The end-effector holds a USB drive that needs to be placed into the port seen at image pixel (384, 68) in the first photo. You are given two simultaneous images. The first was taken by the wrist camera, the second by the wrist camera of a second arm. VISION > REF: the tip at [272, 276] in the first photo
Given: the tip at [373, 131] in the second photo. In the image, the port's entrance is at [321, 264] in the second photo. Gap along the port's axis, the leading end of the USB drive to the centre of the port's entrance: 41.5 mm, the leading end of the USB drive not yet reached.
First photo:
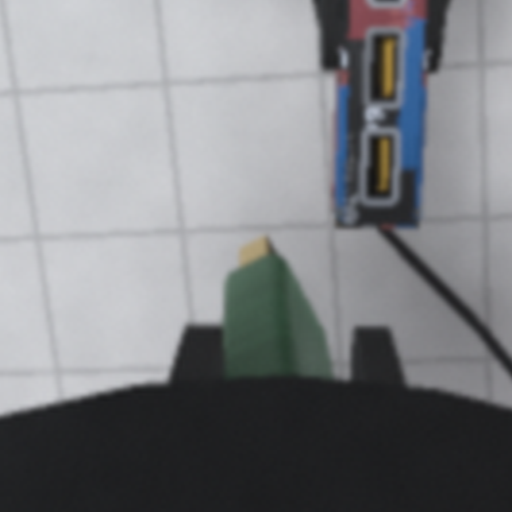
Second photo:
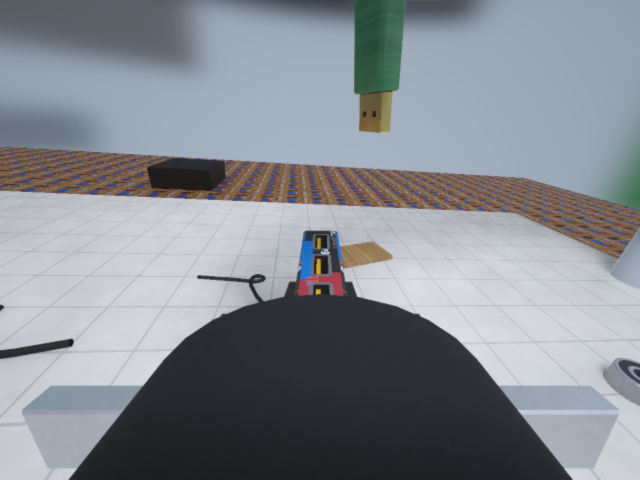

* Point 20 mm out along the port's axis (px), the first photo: [395, 92]
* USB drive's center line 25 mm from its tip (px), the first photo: [279, 354]
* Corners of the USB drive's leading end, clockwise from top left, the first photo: [238, 247], [267, 233], [305, 304], [277, 318]
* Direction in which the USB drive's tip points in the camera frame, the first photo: [-0.05, -0.24, 0.97]
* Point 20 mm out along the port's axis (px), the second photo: [321, 209]
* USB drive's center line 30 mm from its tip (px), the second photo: [378, 23]
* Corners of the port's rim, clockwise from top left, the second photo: [314, 255], [327, 255], [328, 274], [313, 274]
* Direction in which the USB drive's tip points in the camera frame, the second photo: [0.06, 0.88, 0.46]
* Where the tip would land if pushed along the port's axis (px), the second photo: [364, 237]
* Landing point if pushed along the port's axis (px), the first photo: [277, 186]
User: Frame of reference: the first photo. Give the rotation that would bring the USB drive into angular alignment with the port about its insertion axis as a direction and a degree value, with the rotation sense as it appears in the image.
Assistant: clockwise 27 deg
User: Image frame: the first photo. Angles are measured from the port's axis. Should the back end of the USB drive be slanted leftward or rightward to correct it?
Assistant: It should be slanted leftward.
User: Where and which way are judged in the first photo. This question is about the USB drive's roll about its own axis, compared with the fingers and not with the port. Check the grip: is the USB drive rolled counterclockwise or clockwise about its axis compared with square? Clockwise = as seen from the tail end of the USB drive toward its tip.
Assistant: Counterclockwise
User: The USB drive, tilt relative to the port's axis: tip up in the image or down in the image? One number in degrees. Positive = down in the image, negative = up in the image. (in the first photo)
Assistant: 2
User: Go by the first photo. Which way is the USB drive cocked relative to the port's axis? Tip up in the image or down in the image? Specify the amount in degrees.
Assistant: Down, 2°
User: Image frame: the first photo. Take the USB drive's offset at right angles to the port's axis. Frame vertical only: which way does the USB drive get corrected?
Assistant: Toward the top
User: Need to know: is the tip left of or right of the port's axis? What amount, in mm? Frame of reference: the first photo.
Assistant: Left, 19.0 mm
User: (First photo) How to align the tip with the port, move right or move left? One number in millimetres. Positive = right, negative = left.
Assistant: 19.0
